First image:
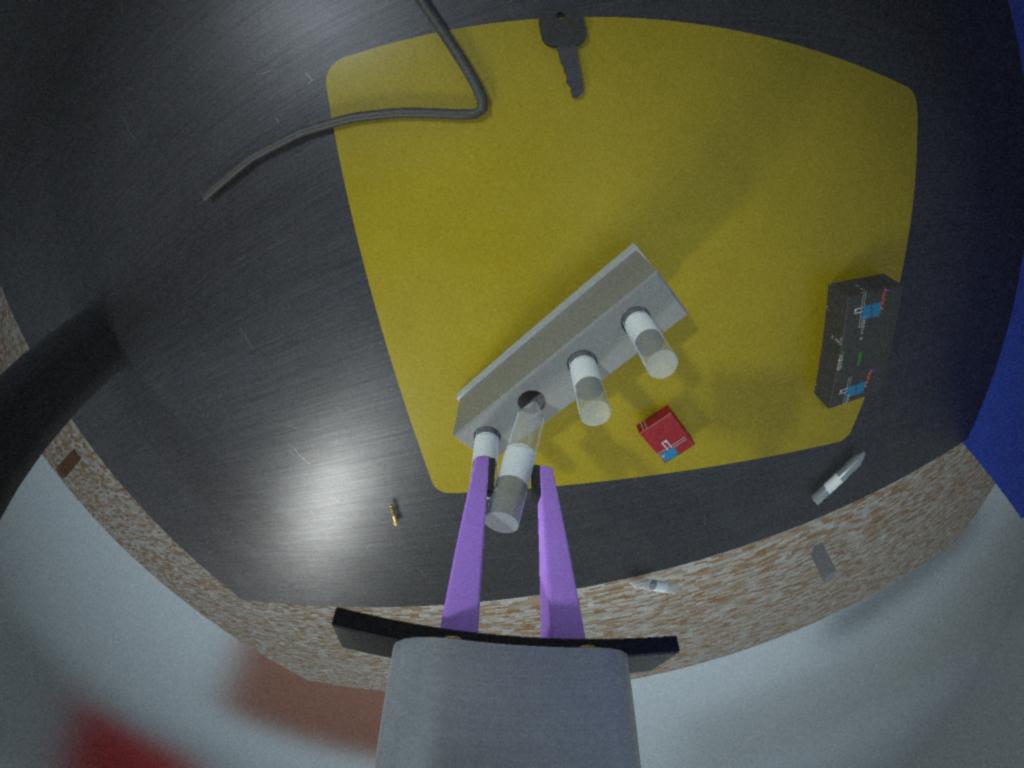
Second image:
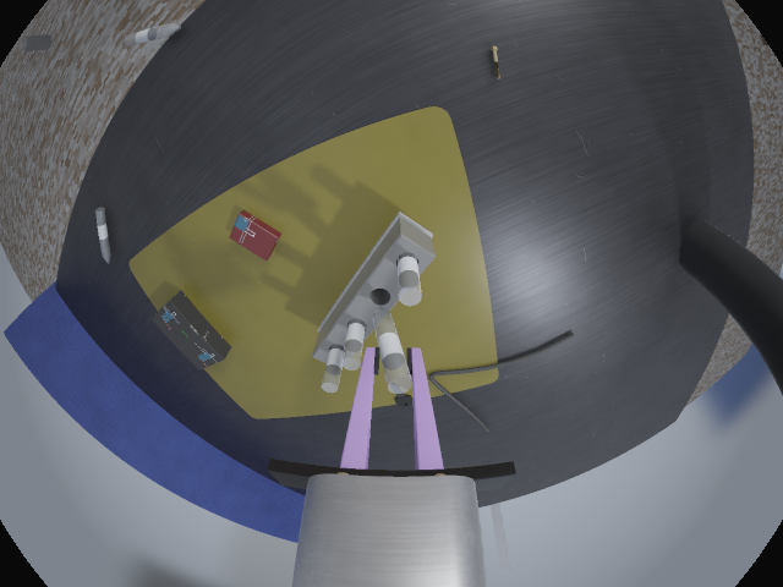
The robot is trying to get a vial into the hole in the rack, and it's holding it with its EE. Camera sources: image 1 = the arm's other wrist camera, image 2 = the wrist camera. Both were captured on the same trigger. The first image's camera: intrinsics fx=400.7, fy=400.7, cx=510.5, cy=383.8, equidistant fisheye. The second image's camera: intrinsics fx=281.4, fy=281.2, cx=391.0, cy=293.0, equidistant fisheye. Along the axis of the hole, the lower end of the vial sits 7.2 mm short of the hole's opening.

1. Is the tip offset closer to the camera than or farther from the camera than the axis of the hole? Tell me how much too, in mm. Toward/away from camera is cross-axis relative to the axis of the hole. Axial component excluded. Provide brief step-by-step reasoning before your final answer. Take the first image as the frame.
The first image: tip at (534, 403), hole at (531, 402)
The second image: tip at (379, 308), hole at (380, 297)
Let g be the gap along the axis, d the offset away from the first image's camera, and s the offset to the right in the first image
s ≈ 1.2 mm
In the first image it looks 0.7 mm out along the axis: 0.59 g + 0.81 d = 0.7
In the second image it looks 7.8 mm out along the axis: 0.56 g - 0.77 d + 0.29 s = 7.8
Solving: g = 7.2 mm, d = -4.4 mm
So: 4.4 mm closer
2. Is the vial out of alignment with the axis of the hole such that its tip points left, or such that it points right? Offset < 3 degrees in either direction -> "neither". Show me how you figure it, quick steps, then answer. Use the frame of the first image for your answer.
Tip at (534, 403)
50 mm back along its center line: (513, 480)
If it were straight, that would be at (538, 480)
The difference has a component of 25.4 px left
At about 2.59 px/mm, that's 25.4 / 2.59 = 9.8 mm
Its tail end leans asin(9.8 / 50) = 11° that way, so its tip points right
So: Right
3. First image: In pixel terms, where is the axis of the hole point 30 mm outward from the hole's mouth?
(533, 442)
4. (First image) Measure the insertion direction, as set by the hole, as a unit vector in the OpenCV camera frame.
[0.01, -0.55, 0.83]
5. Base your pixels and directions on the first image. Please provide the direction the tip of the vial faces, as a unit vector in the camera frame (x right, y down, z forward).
[0.21, -0.56, 0.81]
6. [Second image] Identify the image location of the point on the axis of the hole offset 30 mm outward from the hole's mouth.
(377, 324)
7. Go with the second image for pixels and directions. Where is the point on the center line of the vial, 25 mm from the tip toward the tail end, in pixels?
(385, 330)
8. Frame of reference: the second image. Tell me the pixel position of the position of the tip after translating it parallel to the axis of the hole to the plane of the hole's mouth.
(380, 302)
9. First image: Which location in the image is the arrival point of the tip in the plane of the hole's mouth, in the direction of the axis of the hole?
(533, 395)
